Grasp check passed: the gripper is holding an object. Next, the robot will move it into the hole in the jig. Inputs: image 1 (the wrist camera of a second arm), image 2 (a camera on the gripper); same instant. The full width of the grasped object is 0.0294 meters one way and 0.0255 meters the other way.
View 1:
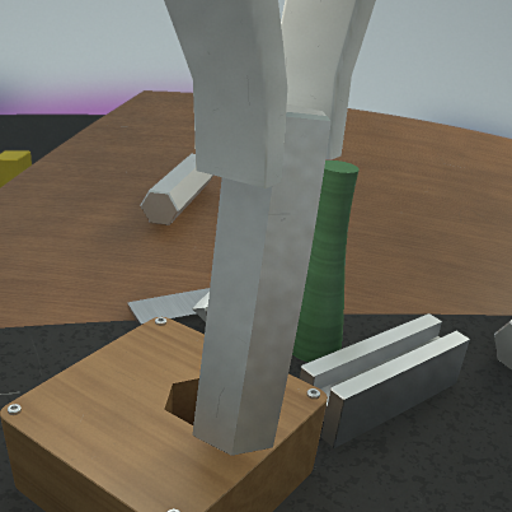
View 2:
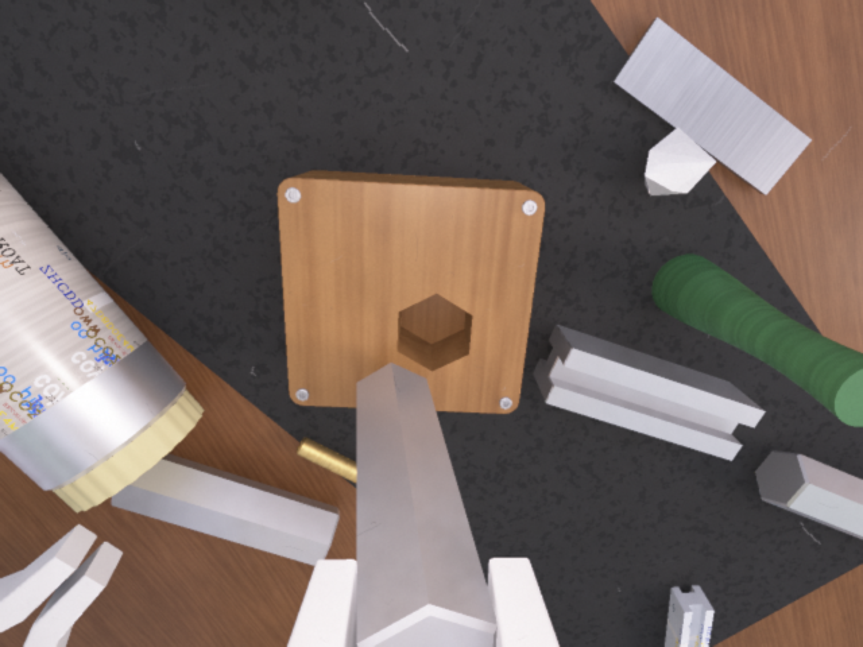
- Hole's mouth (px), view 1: [205, 400]
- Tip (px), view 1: [233, 431]
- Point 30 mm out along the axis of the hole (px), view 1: [209, 329]
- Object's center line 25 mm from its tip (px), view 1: [244, 362]
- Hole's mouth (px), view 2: [434, 333]
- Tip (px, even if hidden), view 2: [391, 397]
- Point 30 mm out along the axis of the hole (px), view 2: [435, 369]
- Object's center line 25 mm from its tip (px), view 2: [397, 434]
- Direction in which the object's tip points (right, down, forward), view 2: [-0.14, -0.35, 0.93]
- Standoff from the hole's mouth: 8.3 mm
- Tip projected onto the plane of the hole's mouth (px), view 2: [393, 386]
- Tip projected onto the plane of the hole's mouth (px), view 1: [231, 450]
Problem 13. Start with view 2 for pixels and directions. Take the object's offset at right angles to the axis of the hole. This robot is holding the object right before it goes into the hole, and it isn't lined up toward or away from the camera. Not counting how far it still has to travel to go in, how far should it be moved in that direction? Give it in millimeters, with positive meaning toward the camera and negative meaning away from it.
+23.0 mm
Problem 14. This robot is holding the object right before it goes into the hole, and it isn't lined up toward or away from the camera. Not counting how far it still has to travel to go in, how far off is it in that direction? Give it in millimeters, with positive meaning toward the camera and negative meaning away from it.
-23.0 mm
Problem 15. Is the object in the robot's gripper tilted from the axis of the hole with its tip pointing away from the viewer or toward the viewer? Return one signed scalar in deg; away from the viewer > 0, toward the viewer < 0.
1
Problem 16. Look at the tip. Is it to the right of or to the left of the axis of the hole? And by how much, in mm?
14.3 mm left
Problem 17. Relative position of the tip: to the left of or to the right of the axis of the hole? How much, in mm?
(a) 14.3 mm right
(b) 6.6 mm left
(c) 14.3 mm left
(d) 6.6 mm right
c
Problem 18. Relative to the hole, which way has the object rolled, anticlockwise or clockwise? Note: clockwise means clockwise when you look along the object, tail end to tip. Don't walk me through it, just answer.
Anticlockwise
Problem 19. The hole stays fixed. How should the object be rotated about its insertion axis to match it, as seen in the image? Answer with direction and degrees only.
clockwise 3 degrees
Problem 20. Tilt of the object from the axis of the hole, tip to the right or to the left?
Left
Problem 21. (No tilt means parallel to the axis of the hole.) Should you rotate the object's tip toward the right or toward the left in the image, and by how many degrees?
Toward the right, 8°
